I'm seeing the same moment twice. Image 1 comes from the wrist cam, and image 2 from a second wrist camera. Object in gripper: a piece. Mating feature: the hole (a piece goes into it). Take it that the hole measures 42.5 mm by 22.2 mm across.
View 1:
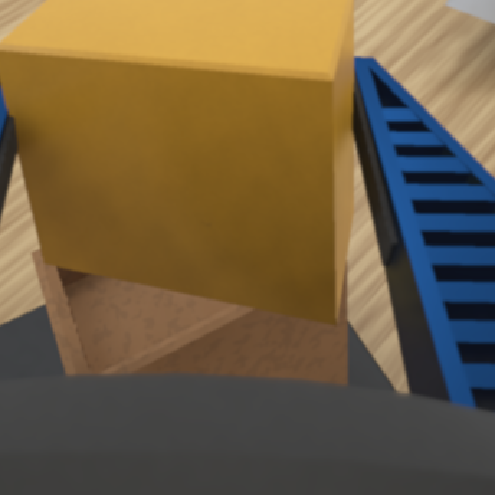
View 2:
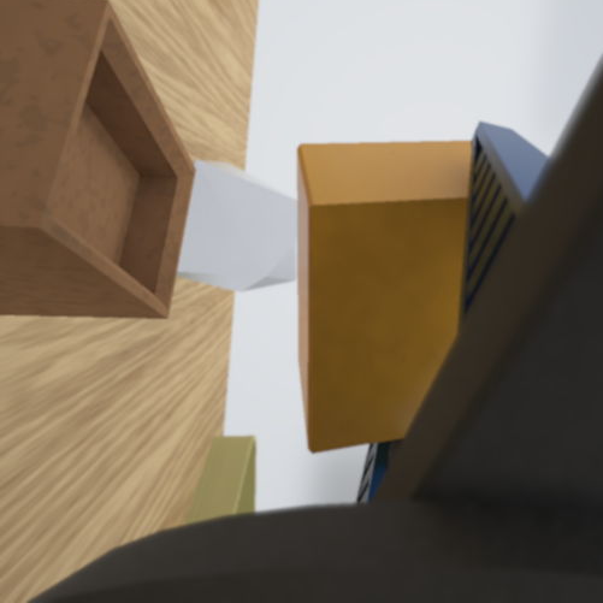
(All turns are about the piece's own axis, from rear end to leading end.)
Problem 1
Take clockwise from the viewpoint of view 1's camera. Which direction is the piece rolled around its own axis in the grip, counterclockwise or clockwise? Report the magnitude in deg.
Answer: Clockwise, 18°
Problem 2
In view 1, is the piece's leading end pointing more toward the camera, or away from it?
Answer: Away
